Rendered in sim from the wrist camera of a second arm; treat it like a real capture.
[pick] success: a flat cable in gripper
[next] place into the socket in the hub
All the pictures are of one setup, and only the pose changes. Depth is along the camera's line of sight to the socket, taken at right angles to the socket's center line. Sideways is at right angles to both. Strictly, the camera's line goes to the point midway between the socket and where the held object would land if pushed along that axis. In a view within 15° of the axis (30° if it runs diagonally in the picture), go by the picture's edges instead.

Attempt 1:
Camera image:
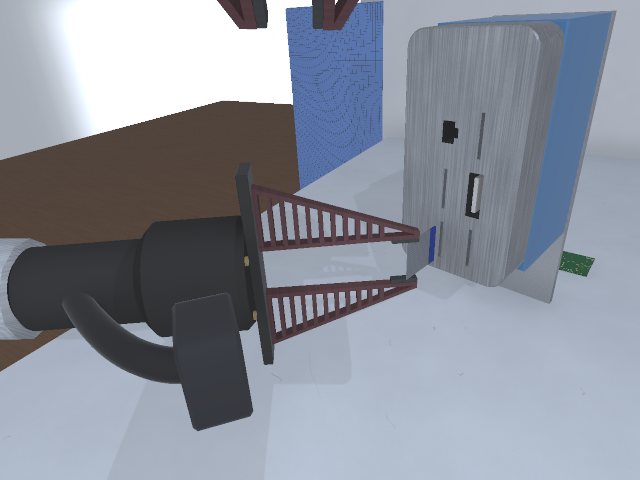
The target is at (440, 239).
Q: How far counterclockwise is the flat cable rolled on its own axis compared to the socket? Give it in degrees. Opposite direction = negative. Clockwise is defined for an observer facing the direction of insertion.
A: 0
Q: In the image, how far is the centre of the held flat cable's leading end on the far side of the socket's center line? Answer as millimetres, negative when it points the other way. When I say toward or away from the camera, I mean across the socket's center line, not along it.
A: 0
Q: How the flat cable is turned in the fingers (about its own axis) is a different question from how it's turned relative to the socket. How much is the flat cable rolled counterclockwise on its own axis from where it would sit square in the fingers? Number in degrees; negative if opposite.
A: 0
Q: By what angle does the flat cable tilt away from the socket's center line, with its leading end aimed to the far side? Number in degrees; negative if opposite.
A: 0
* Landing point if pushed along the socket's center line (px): (439, 239)

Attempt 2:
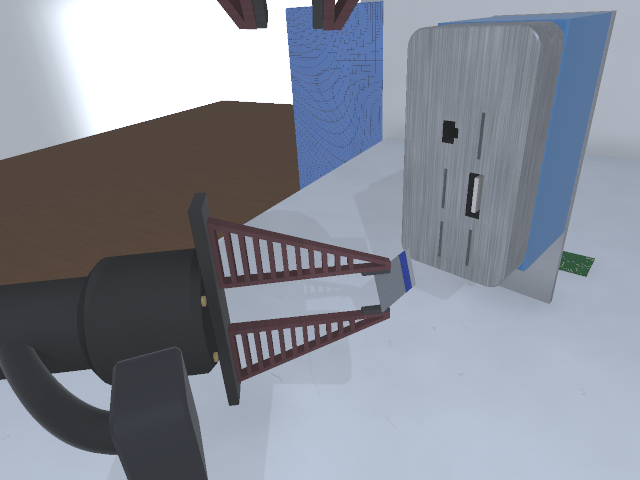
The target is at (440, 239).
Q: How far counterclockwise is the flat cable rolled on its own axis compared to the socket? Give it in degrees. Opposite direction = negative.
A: 12
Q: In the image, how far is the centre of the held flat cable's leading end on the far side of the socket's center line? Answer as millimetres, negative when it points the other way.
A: 4
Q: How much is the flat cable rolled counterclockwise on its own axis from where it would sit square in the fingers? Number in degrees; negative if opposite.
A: 12
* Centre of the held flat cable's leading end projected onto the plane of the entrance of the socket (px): (439, 246)

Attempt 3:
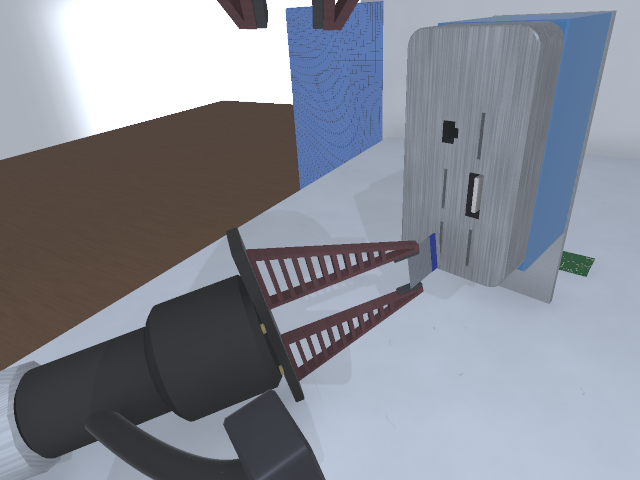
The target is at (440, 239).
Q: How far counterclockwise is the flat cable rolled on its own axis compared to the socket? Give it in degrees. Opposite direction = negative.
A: 7
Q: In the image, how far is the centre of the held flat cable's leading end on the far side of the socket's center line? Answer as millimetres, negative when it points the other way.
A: 3
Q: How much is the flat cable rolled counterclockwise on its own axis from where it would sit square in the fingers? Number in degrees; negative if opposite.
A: 7
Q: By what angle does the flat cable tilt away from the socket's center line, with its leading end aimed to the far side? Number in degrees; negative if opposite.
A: -1
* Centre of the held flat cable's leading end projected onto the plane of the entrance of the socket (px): (440, 246)

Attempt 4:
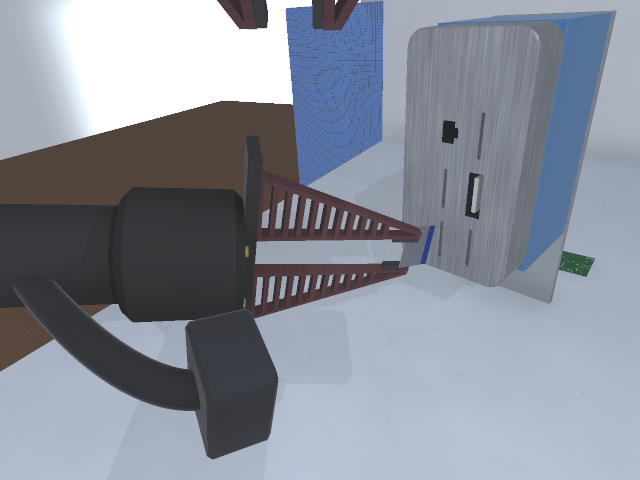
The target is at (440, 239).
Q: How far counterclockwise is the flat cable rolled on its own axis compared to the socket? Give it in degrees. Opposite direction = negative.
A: -1
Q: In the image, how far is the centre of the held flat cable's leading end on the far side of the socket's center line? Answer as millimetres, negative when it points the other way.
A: 0
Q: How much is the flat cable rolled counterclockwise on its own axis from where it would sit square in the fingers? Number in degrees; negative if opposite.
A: 17
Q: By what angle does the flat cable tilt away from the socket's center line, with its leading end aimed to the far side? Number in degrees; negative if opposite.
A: 15
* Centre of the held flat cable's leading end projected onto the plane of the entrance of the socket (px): (440, 239)

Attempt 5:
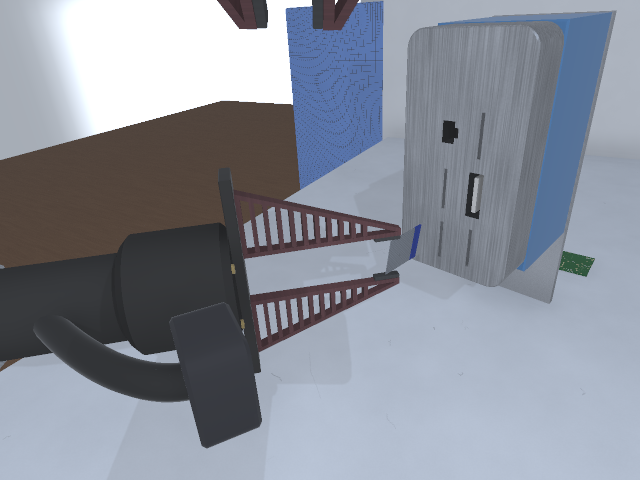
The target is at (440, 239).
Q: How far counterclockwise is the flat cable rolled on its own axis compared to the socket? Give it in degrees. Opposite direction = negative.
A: -8
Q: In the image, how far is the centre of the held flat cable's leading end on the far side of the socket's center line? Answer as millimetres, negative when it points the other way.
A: 7
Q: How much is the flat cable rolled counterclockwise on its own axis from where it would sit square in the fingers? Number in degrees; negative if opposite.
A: -8
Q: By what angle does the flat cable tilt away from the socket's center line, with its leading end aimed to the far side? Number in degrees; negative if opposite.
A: -1
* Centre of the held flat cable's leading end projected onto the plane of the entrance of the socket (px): (426, 235)

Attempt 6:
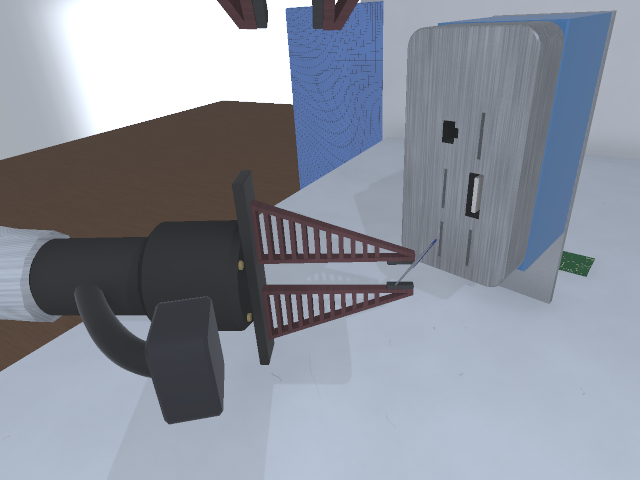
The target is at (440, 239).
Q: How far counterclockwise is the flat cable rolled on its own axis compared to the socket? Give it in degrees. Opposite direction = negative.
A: -31
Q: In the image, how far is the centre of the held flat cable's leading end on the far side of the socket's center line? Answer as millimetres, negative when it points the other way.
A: 4
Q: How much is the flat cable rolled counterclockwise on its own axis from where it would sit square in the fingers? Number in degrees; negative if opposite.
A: -31
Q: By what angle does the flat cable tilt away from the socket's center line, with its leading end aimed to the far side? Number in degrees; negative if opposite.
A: 6
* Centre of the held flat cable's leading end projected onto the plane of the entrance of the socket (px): (436, 243)

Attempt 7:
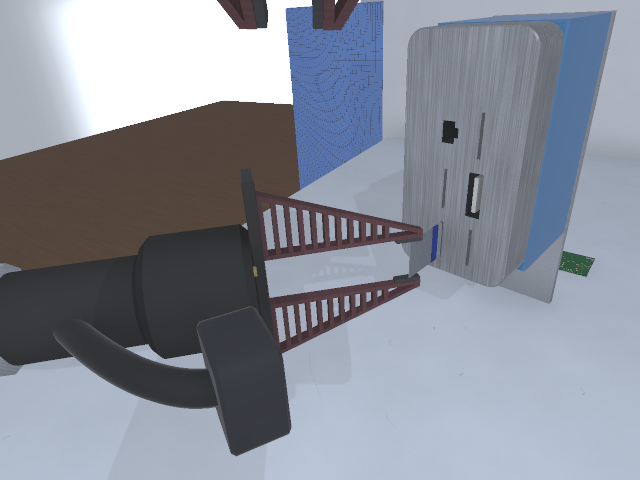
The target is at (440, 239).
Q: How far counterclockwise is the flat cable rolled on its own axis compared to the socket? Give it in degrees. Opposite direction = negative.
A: 0
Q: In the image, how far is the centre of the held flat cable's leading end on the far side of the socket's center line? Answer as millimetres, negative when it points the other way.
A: 0
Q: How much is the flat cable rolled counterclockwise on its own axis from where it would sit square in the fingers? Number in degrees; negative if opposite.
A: 0
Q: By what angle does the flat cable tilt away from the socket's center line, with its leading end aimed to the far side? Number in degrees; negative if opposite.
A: 0
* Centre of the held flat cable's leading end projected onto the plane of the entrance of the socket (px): (440, 239)

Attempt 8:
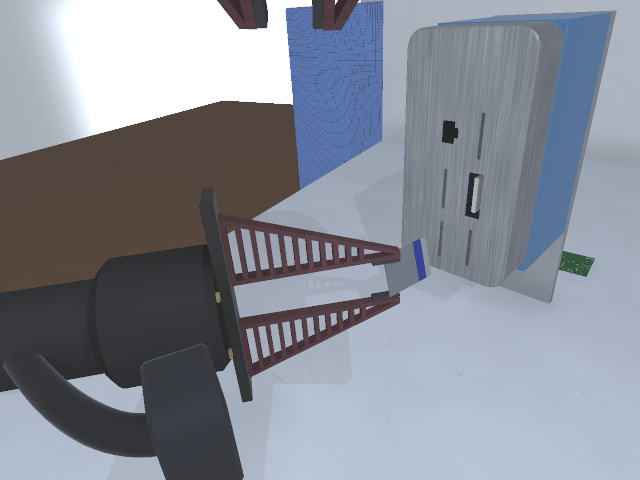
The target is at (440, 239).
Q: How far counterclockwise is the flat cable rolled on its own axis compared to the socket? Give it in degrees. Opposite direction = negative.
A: 14
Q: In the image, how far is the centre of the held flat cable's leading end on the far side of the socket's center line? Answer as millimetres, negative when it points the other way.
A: -4
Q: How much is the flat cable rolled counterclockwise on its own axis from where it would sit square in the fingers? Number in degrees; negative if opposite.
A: 14
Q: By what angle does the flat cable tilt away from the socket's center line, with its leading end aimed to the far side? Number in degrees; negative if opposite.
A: -7
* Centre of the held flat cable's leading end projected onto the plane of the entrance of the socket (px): (448, 241)
